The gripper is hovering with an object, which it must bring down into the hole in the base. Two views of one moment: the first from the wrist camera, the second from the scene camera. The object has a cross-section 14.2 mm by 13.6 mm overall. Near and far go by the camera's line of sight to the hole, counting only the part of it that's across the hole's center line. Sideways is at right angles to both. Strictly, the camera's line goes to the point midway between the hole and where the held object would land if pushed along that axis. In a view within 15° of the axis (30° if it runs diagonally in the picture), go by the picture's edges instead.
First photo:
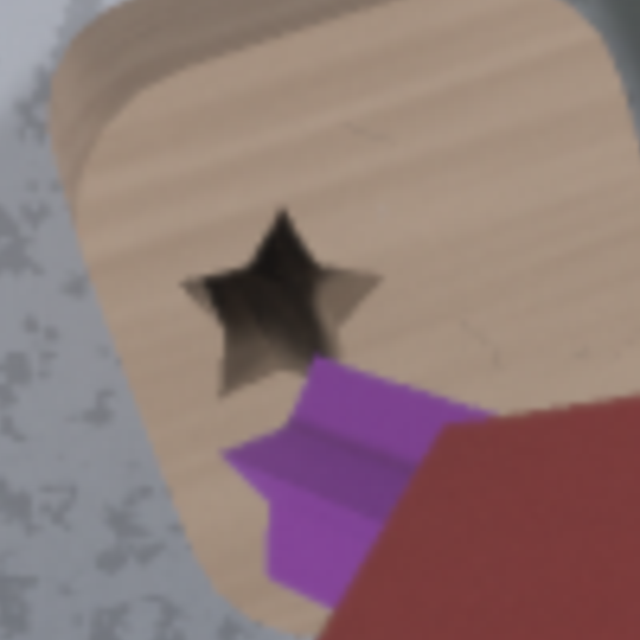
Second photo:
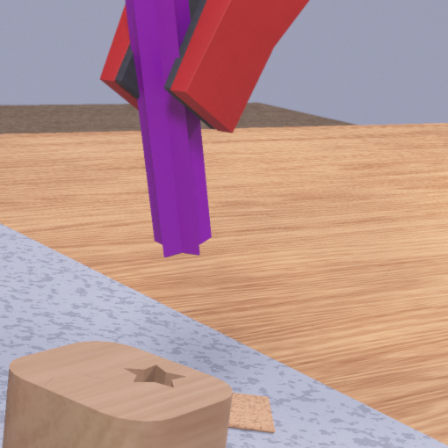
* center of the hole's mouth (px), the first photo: (282, 312)
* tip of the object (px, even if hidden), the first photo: (317, 470)
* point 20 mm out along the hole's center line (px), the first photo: (332, 399)
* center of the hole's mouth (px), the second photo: (154, 375)
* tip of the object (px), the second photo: (182, 245)
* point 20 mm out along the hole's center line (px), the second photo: (163, 300)
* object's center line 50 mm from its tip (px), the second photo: (162, 59)
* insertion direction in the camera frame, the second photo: [-0.08, 0.97, 0.22]
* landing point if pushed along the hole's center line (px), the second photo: (167, 375)
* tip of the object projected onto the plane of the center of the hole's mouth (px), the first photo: (233, 307)
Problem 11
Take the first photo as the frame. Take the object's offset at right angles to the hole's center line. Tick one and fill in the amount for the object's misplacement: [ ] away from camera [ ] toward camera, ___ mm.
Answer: Toward camera, 2 mm
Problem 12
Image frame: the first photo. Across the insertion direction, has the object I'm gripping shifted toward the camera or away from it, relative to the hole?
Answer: It has shifted toward the camera.
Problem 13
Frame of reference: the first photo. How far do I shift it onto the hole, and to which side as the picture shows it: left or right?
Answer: 3 mm to the right
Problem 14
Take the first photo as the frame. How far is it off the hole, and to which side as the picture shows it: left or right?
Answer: 3 mm to the left
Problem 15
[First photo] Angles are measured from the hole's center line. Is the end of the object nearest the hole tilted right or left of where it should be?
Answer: left
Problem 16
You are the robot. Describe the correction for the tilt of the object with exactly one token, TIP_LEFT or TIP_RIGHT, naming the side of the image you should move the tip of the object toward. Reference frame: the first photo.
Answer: TIP_RIGHT
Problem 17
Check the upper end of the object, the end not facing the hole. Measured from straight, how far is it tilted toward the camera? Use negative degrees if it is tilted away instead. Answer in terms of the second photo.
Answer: 17°
